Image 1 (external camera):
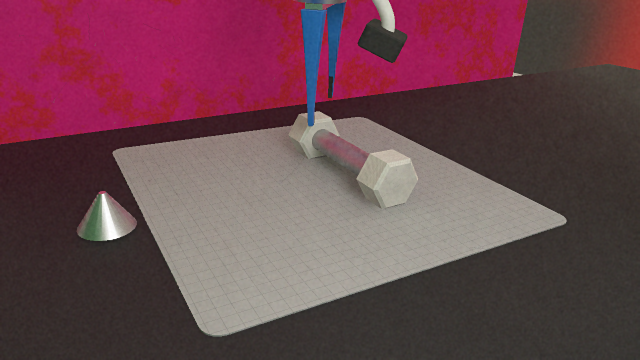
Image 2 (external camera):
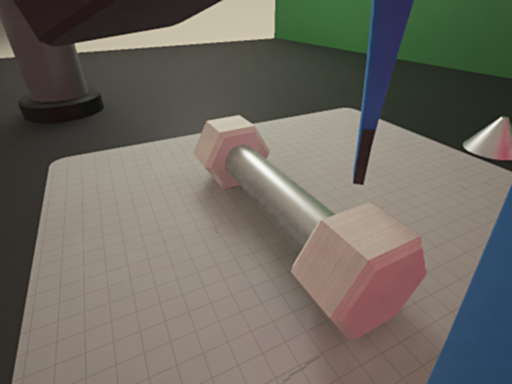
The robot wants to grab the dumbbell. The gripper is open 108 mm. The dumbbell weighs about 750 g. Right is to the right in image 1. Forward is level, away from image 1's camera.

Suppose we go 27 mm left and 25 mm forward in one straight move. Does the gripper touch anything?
No
